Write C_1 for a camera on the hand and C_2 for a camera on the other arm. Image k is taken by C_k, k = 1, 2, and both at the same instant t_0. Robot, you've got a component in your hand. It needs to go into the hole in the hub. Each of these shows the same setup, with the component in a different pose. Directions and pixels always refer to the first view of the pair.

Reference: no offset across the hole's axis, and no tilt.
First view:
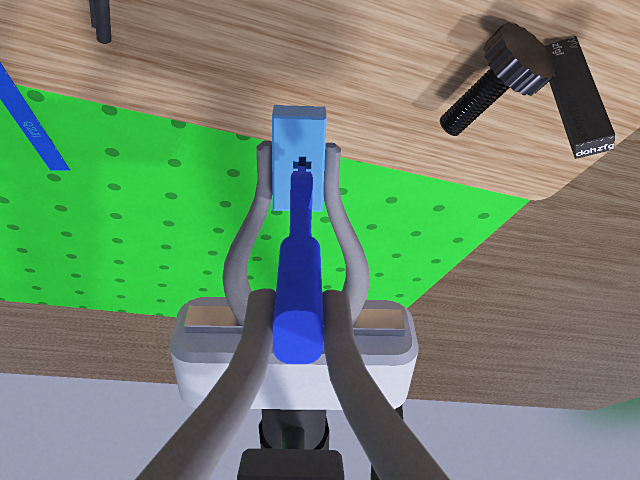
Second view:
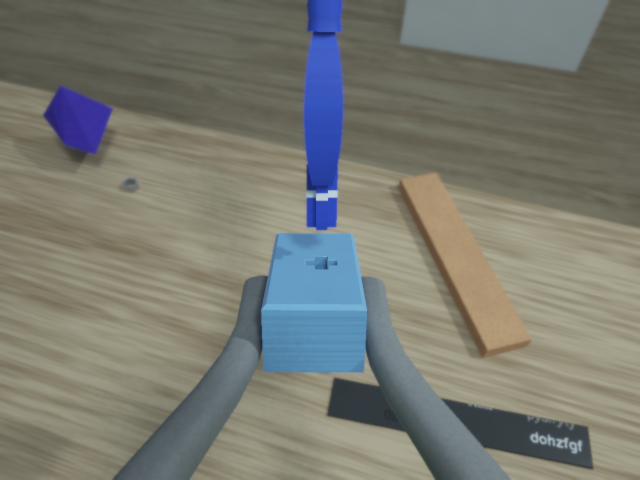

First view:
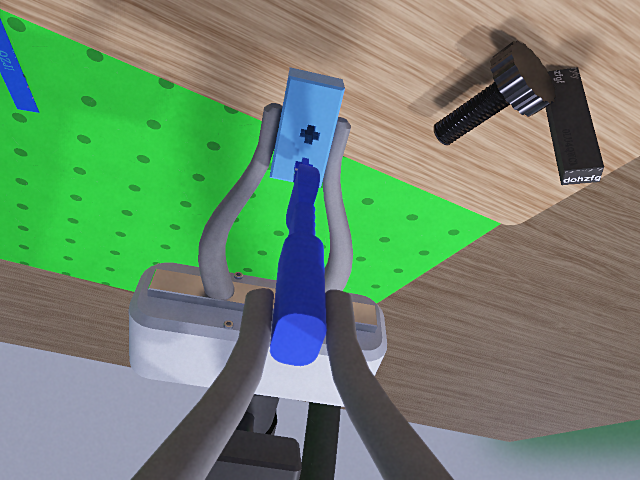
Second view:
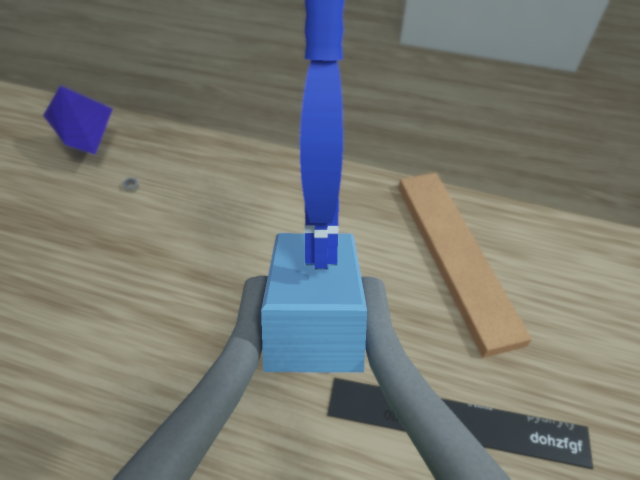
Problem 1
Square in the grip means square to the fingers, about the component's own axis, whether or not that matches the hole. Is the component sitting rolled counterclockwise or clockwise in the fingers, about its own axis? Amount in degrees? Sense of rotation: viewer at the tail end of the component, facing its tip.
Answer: 13° clockwise
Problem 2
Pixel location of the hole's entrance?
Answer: (309, 134)

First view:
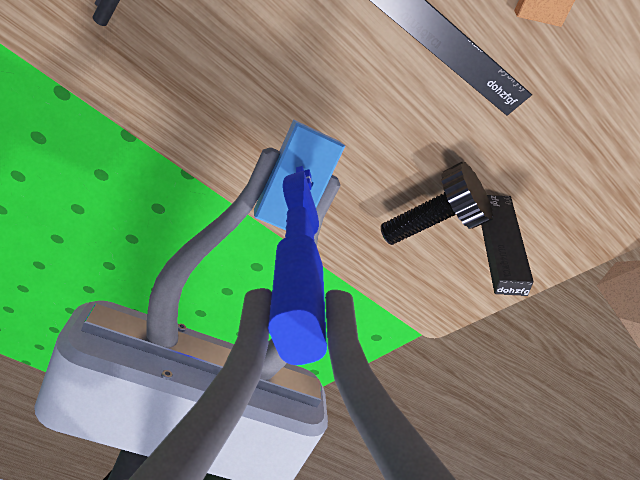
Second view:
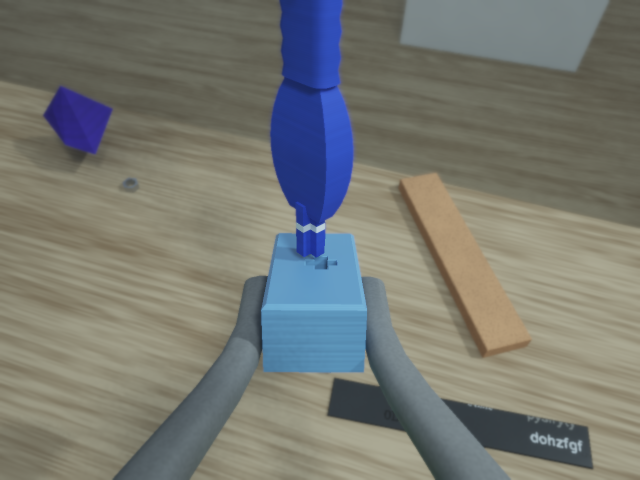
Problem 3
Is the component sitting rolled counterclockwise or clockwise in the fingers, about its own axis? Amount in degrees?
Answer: 18° counterclockwise
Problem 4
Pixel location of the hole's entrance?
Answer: (303, 182)

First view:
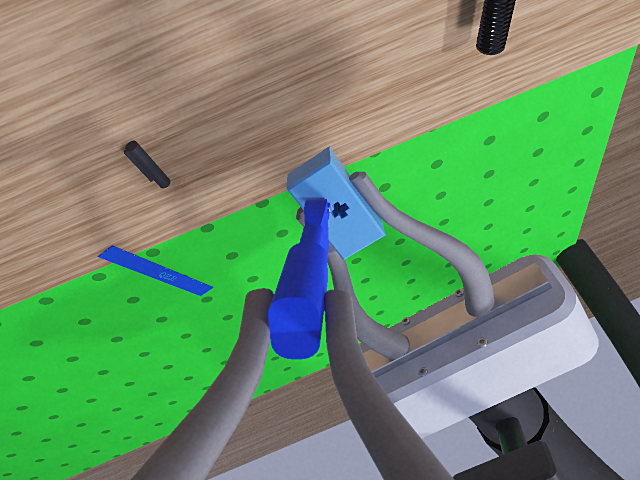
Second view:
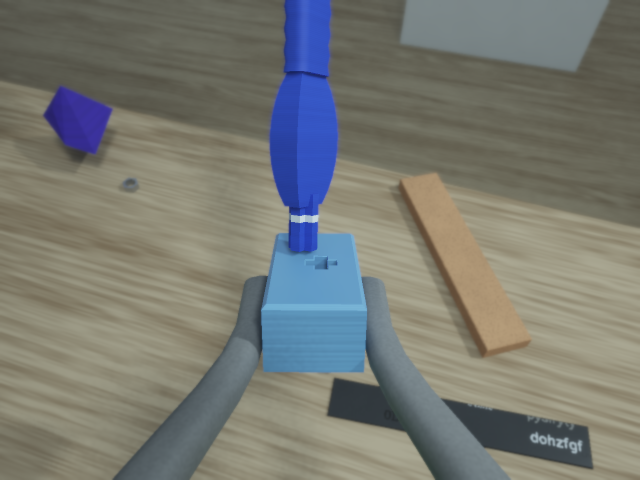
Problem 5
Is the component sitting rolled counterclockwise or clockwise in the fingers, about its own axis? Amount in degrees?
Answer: 4° counterclockwise
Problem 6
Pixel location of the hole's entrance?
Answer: (339, 210)
